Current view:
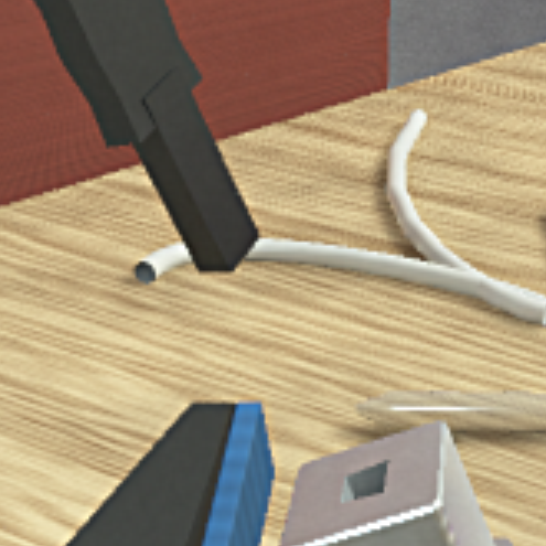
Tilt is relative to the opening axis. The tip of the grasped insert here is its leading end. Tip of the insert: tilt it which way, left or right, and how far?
2° to the left
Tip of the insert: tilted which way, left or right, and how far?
2° to the right
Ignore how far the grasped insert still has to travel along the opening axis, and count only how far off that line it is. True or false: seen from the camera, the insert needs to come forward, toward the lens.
True
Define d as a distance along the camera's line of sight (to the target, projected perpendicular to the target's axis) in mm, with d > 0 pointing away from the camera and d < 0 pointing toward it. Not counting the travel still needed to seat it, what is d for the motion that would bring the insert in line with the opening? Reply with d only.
-5
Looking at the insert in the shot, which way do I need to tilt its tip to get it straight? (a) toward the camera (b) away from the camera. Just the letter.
a
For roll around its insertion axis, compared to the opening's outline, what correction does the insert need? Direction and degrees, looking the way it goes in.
Counterclockwise 23°
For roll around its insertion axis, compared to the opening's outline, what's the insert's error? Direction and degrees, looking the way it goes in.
Clockwise 23°
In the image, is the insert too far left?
Yes
